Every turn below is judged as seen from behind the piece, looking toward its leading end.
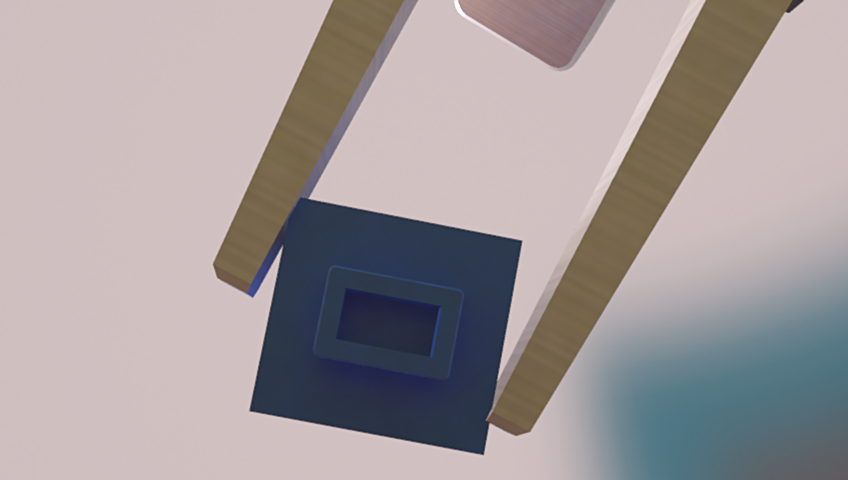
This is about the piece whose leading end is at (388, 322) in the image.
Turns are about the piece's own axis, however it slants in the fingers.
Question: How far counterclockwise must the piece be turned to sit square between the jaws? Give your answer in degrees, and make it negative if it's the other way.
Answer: 17
